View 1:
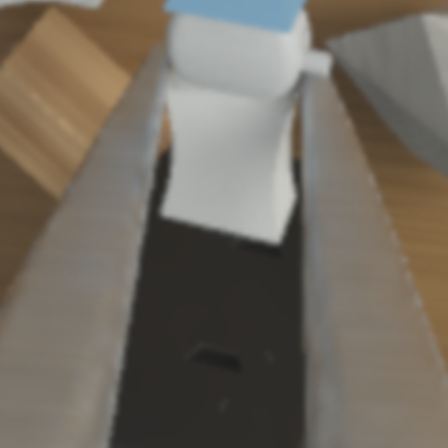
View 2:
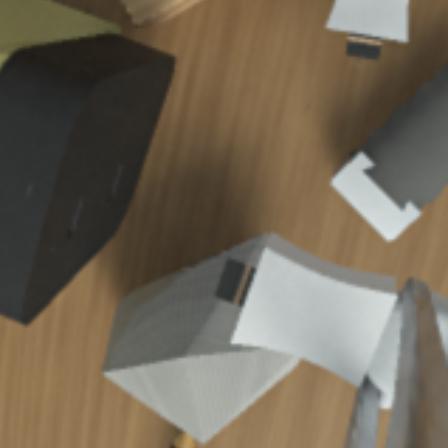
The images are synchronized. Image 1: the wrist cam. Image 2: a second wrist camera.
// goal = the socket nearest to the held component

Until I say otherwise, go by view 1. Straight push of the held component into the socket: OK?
Yes. It's lined up and straight, so guide it straight in.
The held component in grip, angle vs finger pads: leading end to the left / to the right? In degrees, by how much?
1 degree right
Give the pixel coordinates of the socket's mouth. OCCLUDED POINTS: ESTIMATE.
[217, 356]
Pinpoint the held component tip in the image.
[227, 232]
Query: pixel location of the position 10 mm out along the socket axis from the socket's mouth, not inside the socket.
[219, 316]
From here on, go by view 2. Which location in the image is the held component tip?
[221, 275]
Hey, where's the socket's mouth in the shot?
[75, 216]
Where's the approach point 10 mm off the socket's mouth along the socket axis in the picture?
[124, 235]
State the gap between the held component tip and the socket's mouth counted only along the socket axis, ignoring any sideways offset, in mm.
29.7
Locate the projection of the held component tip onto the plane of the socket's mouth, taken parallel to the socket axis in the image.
[74, 218]
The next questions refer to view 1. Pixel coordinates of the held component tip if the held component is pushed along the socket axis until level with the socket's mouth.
[219, 358]
